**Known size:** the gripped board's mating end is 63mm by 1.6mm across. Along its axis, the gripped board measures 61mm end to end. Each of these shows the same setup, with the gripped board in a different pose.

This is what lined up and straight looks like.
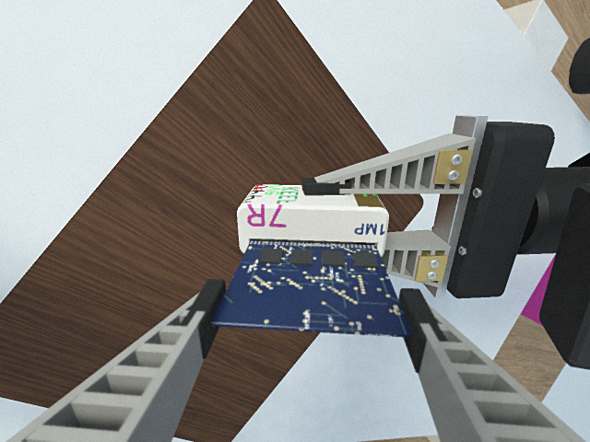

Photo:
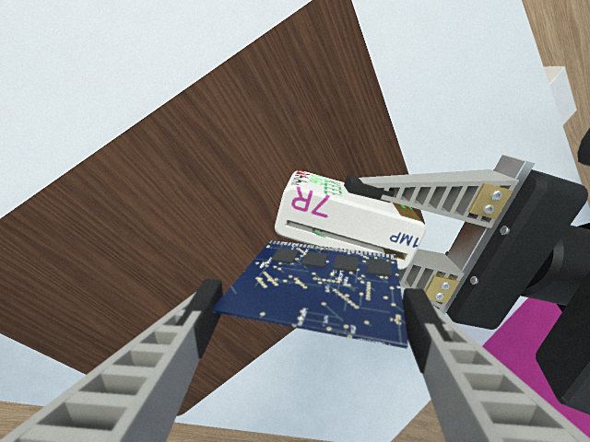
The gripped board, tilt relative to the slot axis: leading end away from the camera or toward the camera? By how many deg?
Away, 2.9°
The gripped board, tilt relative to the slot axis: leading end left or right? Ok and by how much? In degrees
Right, 8.4°
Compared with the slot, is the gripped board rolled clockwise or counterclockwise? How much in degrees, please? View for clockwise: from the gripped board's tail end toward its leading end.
Counterclockwise, 14.5°
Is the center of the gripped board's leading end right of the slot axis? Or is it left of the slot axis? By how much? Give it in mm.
Left, 8.5 mm

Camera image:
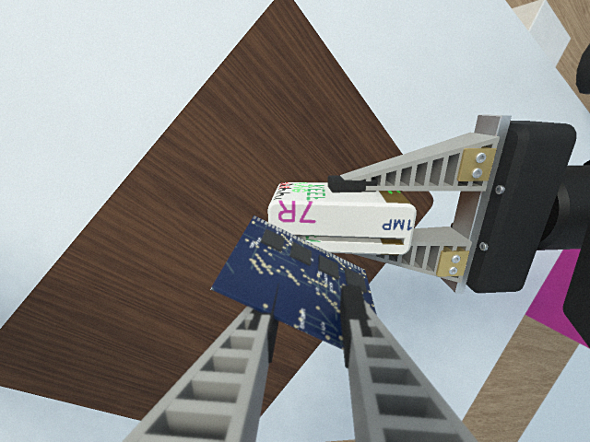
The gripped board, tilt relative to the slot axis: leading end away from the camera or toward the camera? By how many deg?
Away, 0.1°
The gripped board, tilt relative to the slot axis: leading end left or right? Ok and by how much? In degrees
Right, 0.7°
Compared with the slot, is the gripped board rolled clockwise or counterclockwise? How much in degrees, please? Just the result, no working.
Clockwise, 26.3°
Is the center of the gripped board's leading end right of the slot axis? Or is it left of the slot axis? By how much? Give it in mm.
Left, 15.8 mm

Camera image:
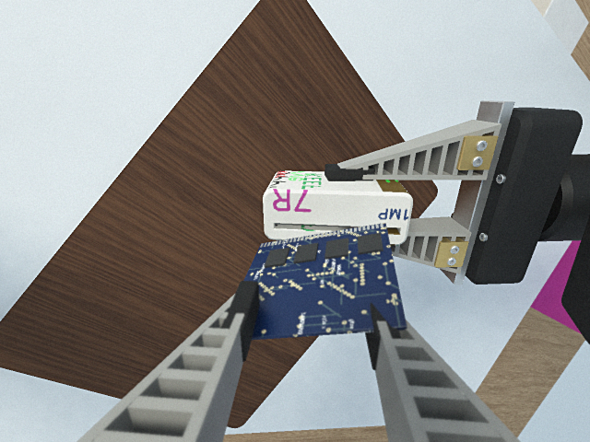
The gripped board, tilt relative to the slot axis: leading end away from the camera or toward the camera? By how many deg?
Toward, 5.3°
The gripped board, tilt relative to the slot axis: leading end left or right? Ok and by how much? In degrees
Right, 4.4°
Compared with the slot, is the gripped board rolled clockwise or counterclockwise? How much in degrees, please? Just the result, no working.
Counterclockwise, 16.1°
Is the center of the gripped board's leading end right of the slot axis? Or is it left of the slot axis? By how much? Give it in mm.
Left, 8.1 mm

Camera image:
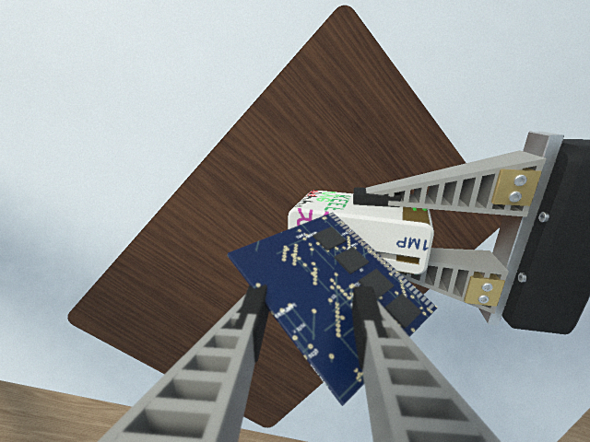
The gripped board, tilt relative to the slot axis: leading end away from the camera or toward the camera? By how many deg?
Toward, 5.0°
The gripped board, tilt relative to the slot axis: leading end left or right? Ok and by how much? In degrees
Right, 27.4°
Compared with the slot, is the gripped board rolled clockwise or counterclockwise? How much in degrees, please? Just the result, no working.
Clockwise, 24.4°
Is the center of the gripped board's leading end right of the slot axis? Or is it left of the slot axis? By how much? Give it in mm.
Right, 12.1 mm

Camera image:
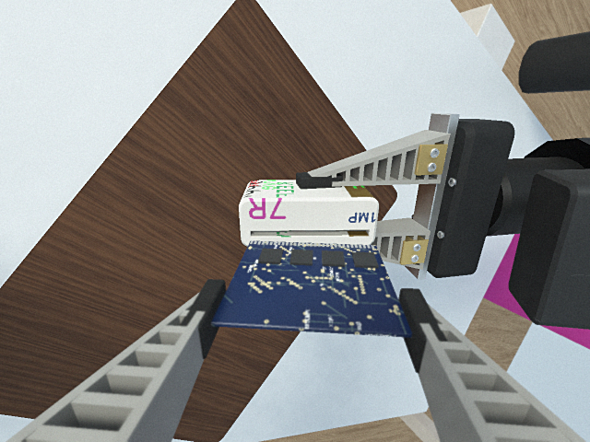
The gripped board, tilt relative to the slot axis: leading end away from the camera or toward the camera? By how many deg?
Away, 1.5°
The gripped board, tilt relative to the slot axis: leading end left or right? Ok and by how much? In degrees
Right, 5.7°
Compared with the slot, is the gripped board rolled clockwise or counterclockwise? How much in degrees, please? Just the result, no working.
0.0°
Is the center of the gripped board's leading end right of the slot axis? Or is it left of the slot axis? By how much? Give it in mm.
0.0 mm

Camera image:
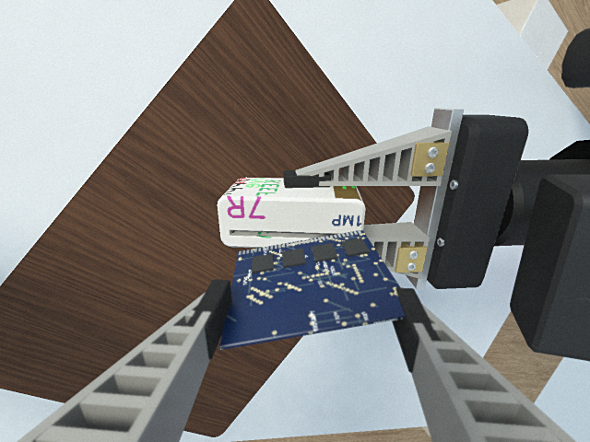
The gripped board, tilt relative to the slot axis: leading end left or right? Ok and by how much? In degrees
Left, 8.3°
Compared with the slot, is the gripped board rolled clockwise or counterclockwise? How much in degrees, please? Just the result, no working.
Counterclockwise, 9.3°
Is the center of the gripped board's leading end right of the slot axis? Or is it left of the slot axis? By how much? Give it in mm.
Right, 5.1 mm

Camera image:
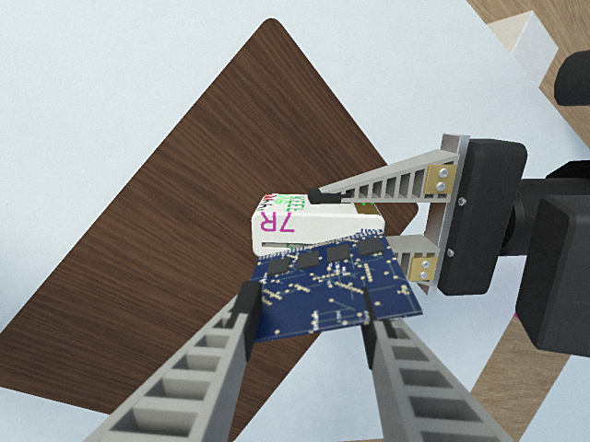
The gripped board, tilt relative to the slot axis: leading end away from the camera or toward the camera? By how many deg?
Toward, 0.9°
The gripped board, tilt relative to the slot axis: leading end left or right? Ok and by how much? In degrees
Right, 0.4°
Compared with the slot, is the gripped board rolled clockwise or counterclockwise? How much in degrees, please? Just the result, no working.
Counterclockwise, 16.5°
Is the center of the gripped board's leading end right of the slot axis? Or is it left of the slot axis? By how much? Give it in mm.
Right, 0.4 mm
